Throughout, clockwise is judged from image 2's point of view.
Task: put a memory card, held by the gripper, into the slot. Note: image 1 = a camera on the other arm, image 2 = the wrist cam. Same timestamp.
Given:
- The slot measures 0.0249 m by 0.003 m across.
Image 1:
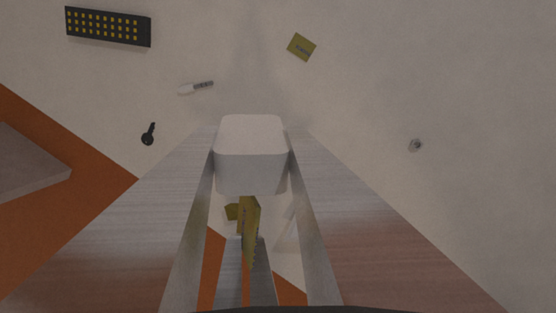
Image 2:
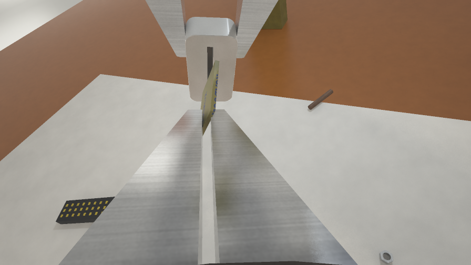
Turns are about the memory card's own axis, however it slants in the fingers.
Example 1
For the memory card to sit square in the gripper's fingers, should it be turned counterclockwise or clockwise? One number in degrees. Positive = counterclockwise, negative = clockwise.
+16

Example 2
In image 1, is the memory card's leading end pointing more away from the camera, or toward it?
toward
